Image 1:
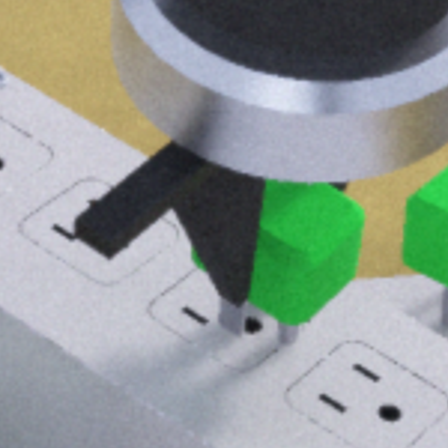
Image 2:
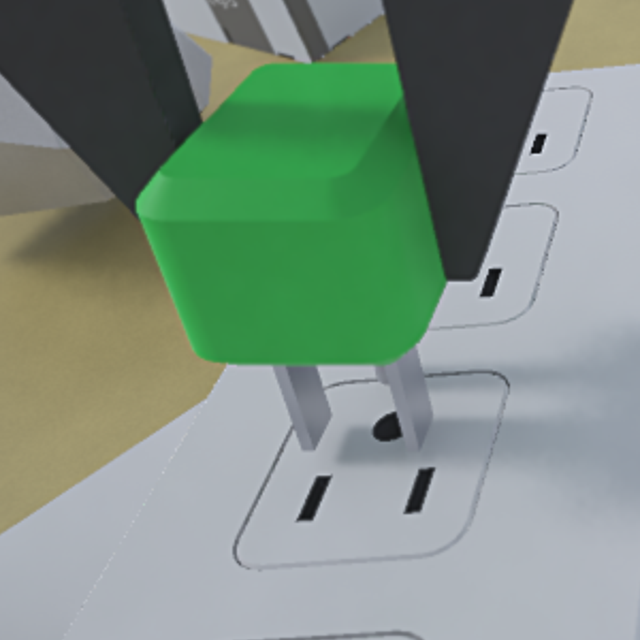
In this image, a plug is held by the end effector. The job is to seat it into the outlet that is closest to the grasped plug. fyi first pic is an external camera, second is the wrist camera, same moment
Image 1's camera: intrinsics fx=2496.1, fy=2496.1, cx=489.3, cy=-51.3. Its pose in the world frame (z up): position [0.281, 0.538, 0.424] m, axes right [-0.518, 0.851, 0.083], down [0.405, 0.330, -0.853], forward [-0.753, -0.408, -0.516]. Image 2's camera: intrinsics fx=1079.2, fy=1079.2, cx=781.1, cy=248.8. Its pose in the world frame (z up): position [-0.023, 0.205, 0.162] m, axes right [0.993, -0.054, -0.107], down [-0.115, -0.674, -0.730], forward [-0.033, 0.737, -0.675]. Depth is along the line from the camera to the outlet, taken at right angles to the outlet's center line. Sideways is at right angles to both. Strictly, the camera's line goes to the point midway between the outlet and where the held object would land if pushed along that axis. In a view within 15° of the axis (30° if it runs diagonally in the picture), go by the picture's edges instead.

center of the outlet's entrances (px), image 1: (230, 312)
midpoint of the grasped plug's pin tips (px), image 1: (266, 324)
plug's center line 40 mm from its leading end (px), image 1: (281, 202)
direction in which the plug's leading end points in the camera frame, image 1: [-0.14, 0.75, 0.65]
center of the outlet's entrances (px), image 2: (379, 461)
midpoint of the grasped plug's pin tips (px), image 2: (382, 406)
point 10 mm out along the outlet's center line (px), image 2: (351, 402)
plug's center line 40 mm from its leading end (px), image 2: (303, 127)
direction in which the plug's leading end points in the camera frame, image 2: [0.00, 0.82, 0.57]
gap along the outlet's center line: 0.8 mm
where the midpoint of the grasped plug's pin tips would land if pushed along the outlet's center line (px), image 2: (384, 411)
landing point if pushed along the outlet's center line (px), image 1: (266, 327)

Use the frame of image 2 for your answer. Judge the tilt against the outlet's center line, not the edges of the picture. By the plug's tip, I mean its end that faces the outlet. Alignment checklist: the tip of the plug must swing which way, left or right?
right

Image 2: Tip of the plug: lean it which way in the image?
Right

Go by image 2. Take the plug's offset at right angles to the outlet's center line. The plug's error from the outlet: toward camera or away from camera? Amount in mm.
Away from camera, 8.4 mm.

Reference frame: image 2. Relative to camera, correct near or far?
Near

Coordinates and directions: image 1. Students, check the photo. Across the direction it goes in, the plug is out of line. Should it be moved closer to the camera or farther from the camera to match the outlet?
Farther
